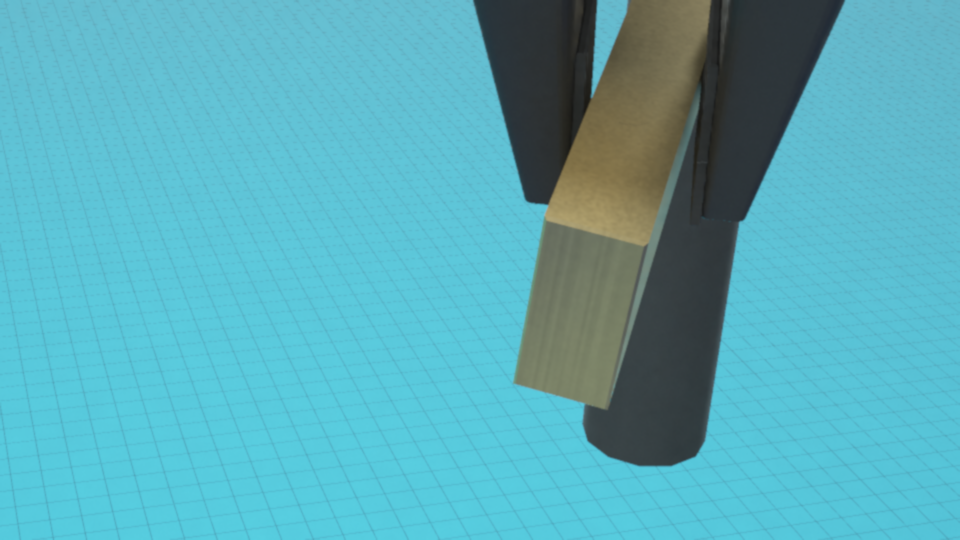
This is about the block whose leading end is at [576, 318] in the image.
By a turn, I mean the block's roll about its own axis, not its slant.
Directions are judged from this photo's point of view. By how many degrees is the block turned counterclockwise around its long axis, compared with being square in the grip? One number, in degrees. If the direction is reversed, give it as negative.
-7

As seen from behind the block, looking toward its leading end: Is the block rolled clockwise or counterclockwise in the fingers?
Counterclockwise

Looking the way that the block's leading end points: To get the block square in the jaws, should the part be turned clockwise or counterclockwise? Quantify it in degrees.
7 deg clockwise

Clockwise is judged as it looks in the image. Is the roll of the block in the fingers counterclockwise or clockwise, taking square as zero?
Clockwise
